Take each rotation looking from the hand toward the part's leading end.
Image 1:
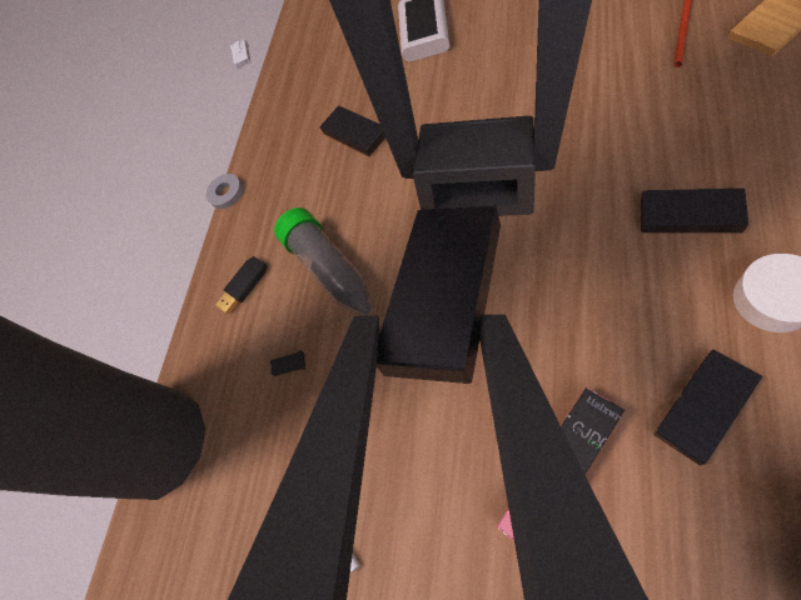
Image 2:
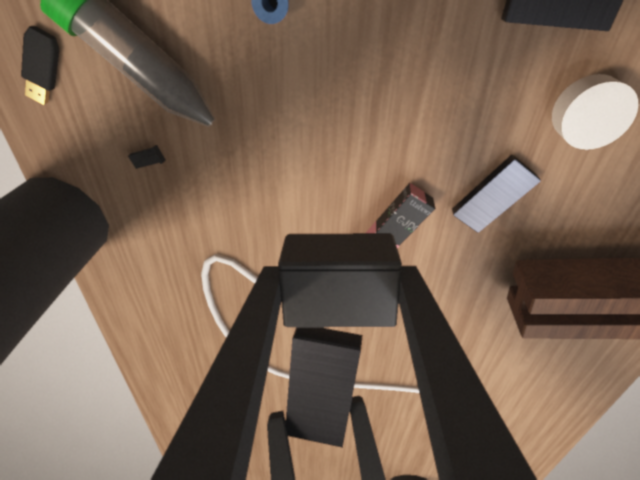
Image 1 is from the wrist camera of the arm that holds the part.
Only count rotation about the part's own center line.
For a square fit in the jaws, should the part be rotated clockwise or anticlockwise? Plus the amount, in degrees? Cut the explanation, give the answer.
16° clockwise
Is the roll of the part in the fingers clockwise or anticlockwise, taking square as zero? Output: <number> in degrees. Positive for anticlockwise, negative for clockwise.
16
